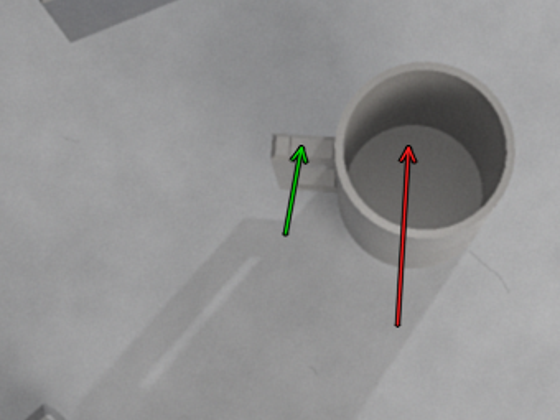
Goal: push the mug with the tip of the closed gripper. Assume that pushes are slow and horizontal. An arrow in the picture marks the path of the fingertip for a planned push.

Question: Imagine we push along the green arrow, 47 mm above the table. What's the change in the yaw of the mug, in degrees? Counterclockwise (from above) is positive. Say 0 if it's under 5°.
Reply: -33
